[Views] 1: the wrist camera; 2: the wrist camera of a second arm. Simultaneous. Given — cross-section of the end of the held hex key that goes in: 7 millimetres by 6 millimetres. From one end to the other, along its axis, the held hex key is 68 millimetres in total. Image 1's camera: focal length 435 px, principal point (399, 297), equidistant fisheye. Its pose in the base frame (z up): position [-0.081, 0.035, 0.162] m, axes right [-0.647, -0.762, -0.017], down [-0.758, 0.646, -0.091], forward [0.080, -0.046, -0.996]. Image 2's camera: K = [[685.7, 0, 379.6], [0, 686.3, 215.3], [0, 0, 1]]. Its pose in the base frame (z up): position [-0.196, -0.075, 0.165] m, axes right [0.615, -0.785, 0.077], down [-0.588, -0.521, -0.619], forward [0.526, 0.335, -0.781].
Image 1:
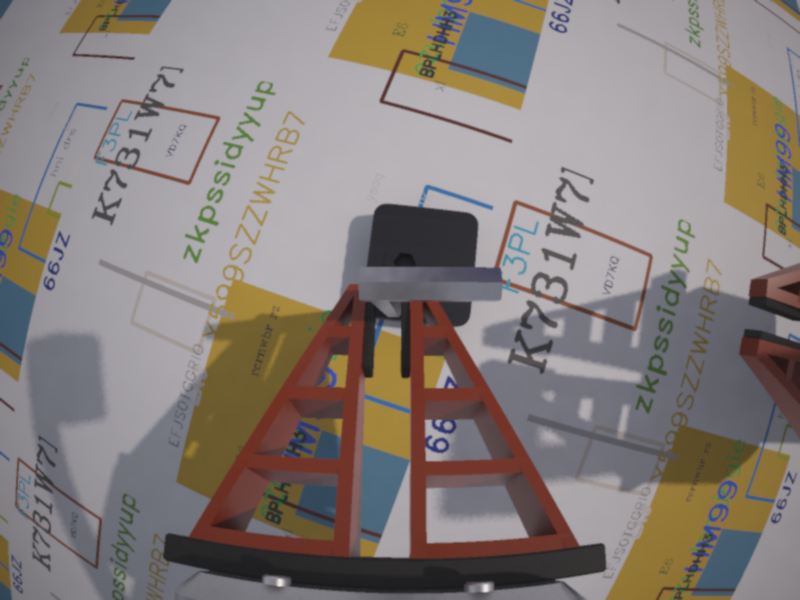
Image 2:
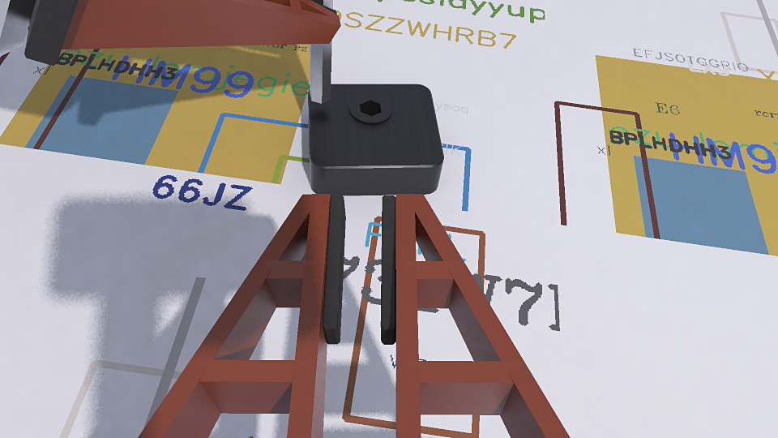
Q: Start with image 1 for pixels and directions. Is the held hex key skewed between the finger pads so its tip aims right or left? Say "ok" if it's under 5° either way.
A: ok
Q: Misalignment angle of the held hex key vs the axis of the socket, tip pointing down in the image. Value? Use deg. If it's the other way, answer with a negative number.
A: 0
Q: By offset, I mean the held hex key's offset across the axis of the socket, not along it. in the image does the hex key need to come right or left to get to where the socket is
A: right
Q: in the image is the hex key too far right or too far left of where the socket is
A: too far left
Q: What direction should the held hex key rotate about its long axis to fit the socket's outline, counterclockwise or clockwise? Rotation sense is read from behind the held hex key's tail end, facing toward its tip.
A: clockwise
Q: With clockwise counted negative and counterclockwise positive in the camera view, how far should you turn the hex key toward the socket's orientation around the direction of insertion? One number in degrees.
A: -6°
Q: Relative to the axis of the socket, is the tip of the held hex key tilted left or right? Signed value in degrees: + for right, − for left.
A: 1
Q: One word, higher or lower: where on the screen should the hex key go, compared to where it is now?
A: higher
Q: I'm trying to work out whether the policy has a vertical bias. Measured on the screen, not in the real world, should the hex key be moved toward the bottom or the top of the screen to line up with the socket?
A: Top
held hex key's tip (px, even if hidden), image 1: (393, 308)
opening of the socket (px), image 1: (404, 262)
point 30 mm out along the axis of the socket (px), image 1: (404, 244)
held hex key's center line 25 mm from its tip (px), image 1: (390, 302)
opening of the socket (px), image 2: (370, 107)
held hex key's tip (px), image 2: (320, 97)
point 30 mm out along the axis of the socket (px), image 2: (377, 29)
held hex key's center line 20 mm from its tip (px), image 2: (320, 45)
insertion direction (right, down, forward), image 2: [-0.08, 0.62, 0.78]
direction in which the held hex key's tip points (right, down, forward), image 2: [-0.08, 0.63, 0.77]
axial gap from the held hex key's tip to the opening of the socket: 3 mm
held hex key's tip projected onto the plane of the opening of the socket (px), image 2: (320, 103)
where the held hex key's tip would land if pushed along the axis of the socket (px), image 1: (394, 308)
